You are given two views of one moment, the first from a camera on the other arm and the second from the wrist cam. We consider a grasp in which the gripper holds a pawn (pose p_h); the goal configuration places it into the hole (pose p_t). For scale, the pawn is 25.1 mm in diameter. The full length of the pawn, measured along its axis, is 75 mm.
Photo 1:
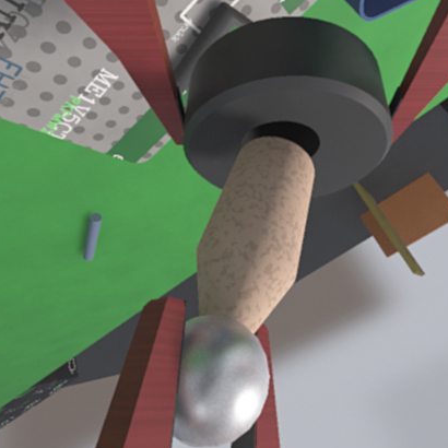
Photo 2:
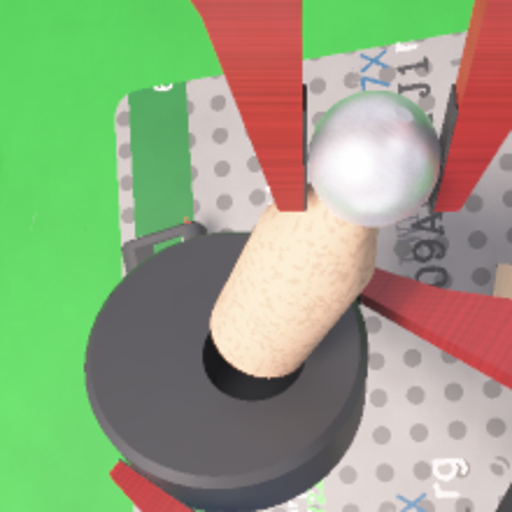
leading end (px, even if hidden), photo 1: (274,169)
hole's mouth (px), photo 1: (280,146)
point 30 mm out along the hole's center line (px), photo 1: (283,229)
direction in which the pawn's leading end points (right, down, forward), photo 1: [0.23, -0.68, 0.70]
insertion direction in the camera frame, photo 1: [0.00, -0.89, 0.46]
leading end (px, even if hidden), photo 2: (261,330)
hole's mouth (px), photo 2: (254,352)
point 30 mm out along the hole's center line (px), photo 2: (240,291)
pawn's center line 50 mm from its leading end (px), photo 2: (342,207)
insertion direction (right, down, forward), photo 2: [0.04, 0.44, 0.90]
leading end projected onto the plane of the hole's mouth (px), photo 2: (265,349)
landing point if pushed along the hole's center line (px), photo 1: (274,143)
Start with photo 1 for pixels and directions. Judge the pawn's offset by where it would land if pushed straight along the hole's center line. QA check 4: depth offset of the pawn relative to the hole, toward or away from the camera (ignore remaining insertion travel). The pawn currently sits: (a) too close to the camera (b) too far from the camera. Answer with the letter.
a
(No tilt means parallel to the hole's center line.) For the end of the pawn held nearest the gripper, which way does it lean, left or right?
left
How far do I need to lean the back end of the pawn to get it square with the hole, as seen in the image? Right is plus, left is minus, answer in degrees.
12.1°
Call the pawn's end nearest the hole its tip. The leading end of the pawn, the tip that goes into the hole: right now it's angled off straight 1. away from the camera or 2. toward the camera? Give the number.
1
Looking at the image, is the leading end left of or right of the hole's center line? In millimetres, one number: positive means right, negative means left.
-2.1
